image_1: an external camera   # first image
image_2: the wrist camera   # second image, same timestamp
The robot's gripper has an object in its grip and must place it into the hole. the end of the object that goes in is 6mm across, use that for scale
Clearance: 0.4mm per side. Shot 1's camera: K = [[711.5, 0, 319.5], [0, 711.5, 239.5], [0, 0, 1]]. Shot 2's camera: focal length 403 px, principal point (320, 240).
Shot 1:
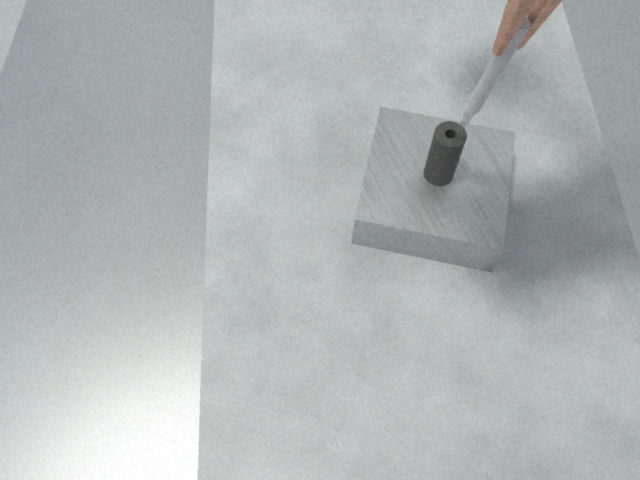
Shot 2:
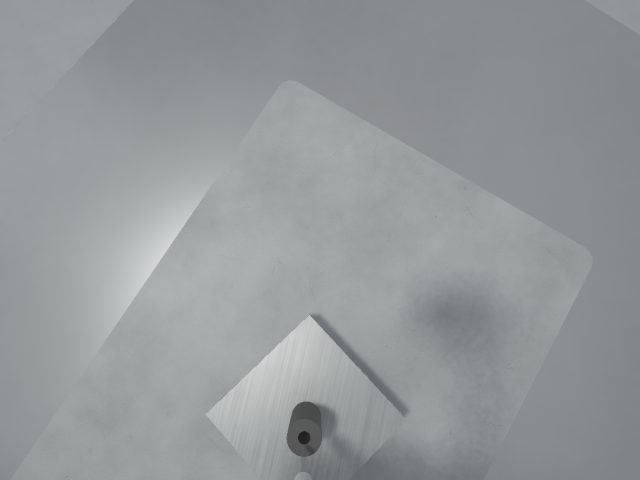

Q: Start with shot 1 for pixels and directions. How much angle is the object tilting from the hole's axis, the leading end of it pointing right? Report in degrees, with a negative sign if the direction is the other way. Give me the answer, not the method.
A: -7
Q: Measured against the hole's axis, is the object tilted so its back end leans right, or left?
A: right
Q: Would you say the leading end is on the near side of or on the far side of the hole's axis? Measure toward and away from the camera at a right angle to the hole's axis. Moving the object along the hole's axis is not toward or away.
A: near side
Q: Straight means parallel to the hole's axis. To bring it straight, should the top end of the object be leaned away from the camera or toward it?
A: Lean it 5 degrees away from the camera.
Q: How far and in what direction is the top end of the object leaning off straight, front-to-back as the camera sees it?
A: 5° toward the camera
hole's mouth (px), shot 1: (450, 134)
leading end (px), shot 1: (456, 136)
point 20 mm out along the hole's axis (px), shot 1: (457, 111)
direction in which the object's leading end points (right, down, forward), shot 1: [-0.12, 0.38, 0.92]
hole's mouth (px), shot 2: (304, 437)
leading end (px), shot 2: (305, 446)
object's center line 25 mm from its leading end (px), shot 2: (303, 473)
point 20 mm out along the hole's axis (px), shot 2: (303, 451)
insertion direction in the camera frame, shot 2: [-0.01, 0.16, 0.99]
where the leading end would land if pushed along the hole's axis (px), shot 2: (305, 445)
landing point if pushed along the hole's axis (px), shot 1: (455, 138)
